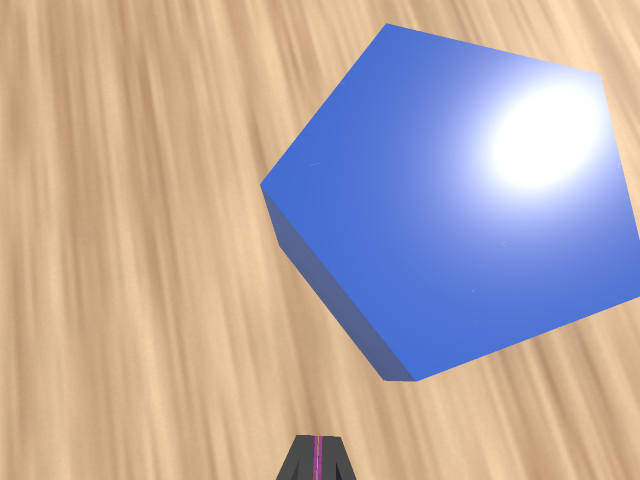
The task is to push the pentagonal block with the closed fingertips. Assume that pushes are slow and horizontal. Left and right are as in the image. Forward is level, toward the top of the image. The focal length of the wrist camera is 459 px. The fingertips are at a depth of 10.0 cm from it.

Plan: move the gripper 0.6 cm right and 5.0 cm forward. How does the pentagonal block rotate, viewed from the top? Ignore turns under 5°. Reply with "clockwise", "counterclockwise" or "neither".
clockwise
